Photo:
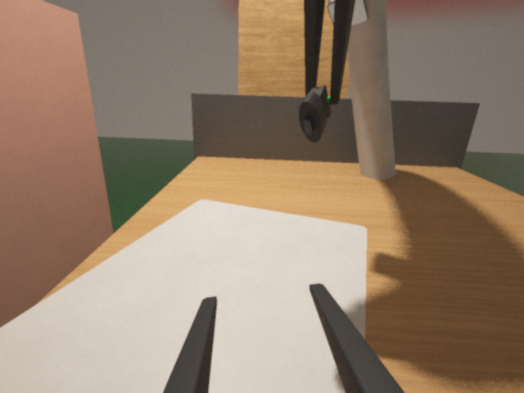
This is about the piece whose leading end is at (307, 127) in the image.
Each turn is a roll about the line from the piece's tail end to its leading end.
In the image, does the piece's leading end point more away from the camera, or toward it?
Toward

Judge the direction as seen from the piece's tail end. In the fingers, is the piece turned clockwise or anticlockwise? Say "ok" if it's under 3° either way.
Clockwise
